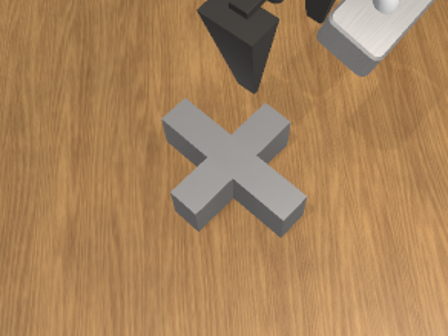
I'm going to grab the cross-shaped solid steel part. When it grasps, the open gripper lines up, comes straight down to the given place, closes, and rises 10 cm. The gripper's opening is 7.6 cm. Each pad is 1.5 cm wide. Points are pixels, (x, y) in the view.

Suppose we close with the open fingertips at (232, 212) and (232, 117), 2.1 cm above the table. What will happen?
It's held firmly, and lifts cleanly.
